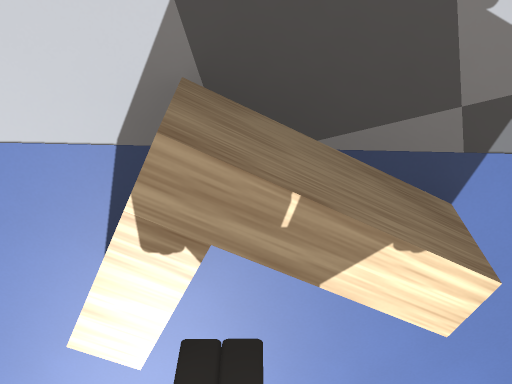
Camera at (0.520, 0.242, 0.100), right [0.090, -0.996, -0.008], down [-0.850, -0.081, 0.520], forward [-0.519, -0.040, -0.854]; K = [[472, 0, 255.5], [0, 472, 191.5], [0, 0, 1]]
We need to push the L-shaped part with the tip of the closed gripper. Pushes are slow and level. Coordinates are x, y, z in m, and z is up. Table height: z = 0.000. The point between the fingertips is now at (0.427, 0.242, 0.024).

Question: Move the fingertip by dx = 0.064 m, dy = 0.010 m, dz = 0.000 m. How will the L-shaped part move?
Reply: It slides, and turns clockwise by about 50° (seen from above).

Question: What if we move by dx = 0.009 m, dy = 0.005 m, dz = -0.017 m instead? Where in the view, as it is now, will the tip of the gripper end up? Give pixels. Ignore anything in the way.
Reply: (210, 281)

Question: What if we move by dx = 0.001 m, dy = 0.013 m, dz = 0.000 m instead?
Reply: (169, 351)

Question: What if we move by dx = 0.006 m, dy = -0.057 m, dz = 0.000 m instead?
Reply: (466, 357)

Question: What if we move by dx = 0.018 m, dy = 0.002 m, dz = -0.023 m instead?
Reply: (224, 239)
